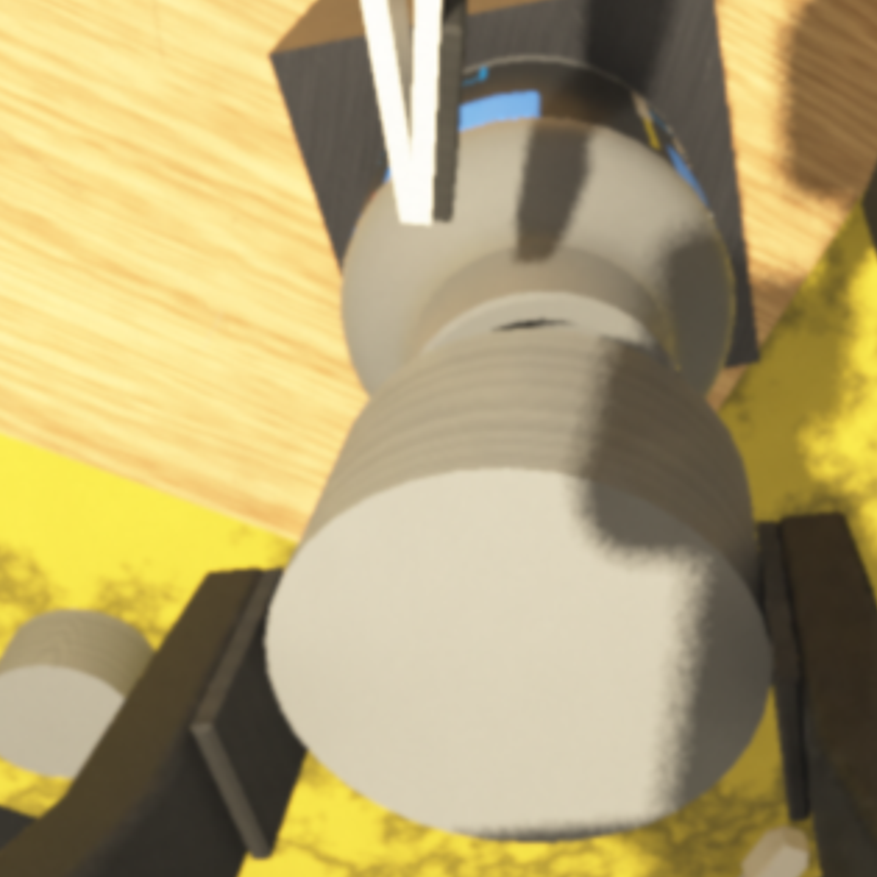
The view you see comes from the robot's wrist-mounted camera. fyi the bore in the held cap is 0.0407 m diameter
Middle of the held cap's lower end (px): (543, 512)
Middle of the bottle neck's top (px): (544, 426)
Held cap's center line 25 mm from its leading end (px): (520, 674)
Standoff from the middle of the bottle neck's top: 28.7 mm
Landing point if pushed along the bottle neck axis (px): (539, 387)
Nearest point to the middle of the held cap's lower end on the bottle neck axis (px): (550, 555)
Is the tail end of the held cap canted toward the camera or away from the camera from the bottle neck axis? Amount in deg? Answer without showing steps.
Away, 1 deg
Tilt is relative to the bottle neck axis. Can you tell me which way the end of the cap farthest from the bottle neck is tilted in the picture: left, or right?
Left
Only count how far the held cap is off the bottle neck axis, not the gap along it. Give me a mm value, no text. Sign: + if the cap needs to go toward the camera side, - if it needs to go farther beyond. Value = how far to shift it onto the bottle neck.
-5.9
